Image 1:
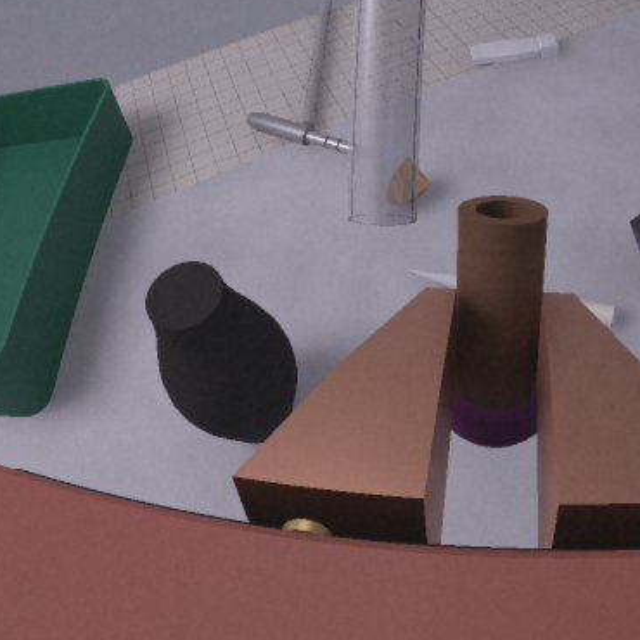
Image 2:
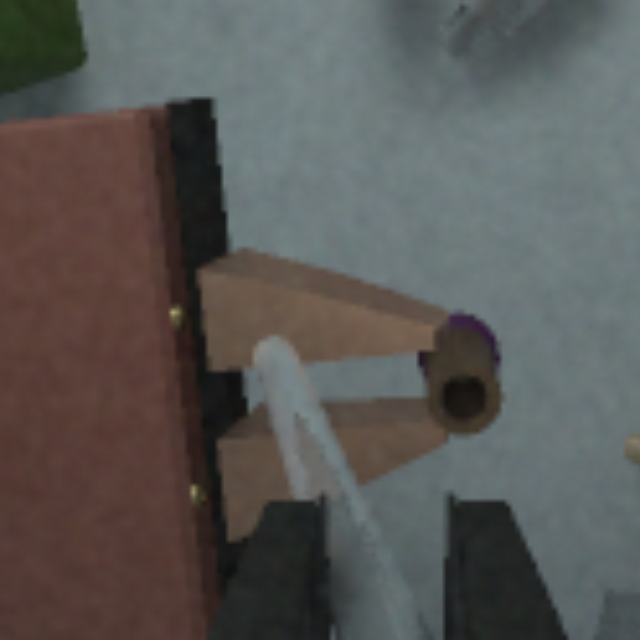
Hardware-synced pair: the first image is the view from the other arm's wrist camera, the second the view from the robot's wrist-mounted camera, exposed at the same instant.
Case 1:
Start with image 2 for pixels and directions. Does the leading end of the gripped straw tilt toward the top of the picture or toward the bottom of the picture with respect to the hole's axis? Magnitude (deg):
down, 0.9°
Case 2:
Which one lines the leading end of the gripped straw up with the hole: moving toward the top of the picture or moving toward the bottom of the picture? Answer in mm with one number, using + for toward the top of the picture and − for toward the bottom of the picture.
-8.8
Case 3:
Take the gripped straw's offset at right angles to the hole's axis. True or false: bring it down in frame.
True
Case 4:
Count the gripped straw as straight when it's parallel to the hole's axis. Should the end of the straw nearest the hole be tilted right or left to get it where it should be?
right
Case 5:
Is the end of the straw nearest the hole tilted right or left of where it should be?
left
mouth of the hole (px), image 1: (502, 209)
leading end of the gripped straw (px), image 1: (381, 219)
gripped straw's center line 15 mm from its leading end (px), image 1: (387, 72)
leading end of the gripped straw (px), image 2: (274, 357)
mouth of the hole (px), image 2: (464, 397)
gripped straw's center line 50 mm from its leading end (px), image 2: (303, 431)
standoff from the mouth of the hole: 9.0 mm
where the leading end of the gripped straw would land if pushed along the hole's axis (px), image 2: (280, 346)
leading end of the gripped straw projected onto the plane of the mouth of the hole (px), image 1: (383, 298)
